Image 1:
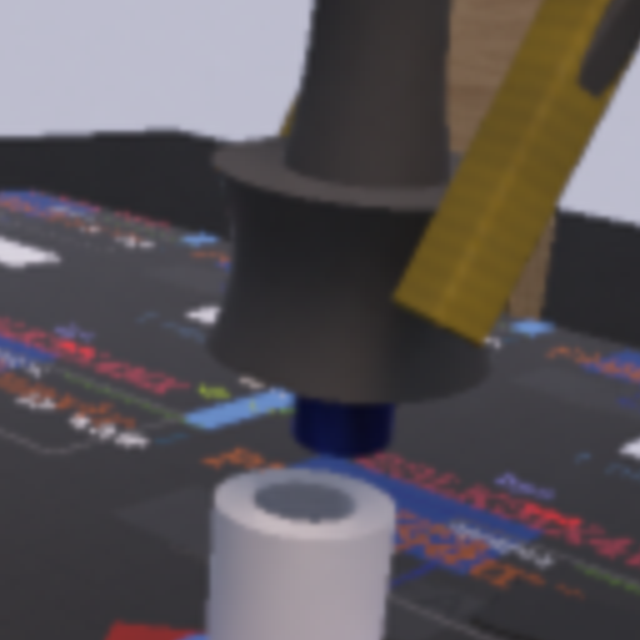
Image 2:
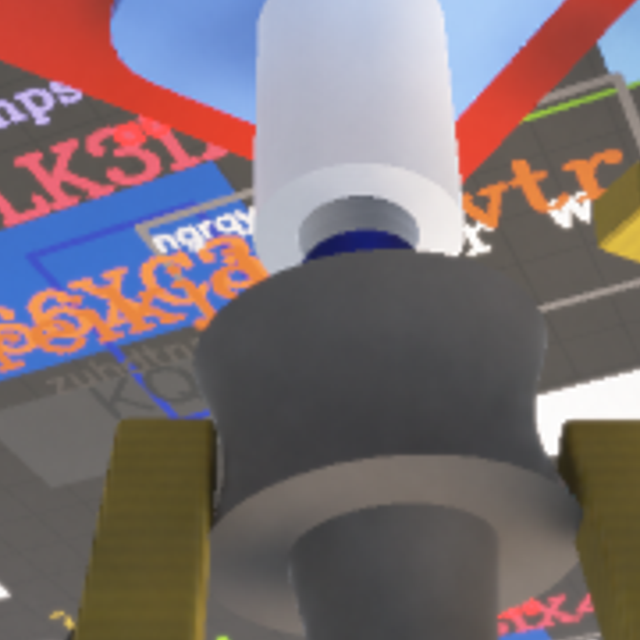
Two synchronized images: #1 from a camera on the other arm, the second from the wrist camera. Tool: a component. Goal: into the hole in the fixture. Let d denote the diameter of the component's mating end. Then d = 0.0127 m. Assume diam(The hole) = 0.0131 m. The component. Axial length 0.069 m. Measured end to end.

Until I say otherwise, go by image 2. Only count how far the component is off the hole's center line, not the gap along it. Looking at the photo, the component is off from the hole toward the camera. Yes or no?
Yes

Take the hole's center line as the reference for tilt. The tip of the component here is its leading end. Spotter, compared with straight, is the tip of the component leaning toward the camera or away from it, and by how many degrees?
Toward the camera, 2°

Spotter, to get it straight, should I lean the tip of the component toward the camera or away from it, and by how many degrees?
Away from the camera, 2°

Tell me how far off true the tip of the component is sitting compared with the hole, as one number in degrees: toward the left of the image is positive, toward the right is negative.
4°

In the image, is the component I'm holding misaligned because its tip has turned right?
No

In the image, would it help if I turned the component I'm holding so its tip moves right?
Yes
